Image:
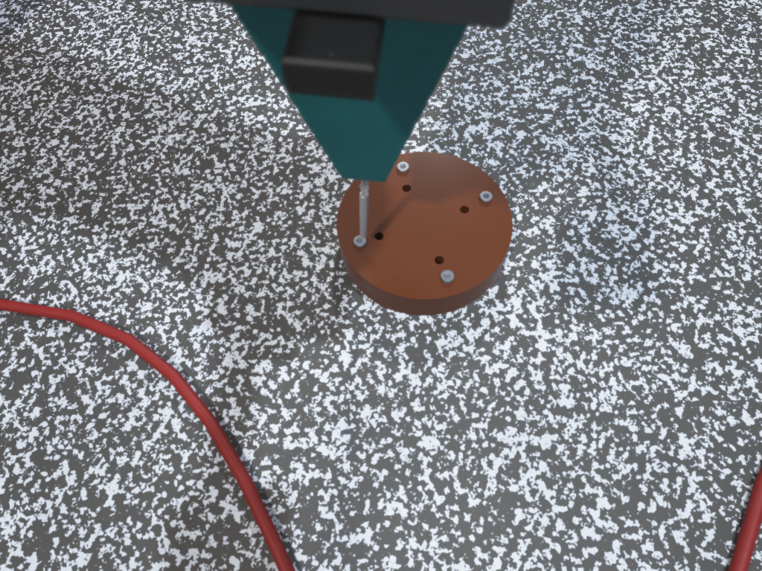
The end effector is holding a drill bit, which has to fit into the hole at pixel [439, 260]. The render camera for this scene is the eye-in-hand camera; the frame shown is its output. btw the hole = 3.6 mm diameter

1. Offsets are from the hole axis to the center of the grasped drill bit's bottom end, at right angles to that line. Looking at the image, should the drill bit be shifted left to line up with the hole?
No
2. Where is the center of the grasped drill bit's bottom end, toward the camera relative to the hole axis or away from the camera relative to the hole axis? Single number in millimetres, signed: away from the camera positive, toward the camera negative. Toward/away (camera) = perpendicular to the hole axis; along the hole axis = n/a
+5.4
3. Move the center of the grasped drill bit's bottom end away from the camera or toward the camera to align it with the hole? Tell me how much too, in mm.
5.4 mm toward
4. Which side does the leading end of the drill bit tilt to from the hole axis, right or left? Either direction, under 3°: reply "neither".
Left
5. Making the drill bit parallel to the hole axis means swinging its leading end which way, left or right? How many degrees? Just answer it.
4° right
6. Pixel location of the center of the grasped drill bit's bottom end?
(364, 234)
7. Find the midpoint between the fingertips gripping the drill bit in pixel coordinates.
(367, 156)
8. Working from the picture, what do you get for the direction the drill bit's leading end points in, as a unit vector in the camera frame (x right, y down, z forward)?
[-0.03, 0.46, 0.89]
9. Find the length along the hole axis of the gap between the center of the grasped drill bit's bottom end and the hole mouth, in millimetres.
10.1
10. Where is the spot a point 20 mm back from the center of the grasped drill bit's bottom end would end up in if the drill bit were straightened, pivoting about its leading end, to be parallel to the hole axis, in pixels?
(360, 203)
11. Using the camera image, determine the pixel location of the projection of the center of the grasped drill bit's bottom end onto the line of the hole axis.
(440, 246)
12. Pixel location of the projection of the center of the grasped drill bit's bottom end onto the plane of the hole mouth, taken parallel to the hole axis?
(365, 248)
